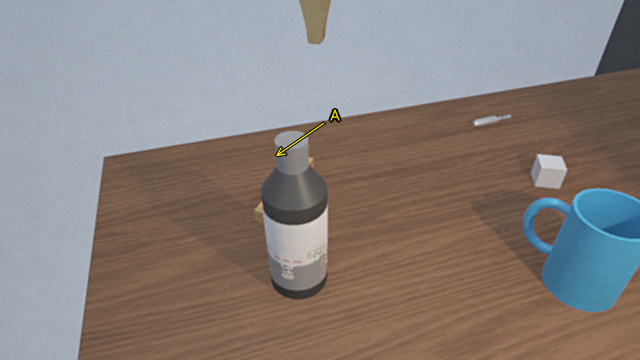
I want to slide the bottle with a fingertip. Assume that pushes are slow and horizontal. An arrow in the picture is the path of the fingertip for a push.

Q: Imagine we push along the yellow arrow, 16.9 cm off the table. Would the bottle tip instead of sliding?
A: Yes
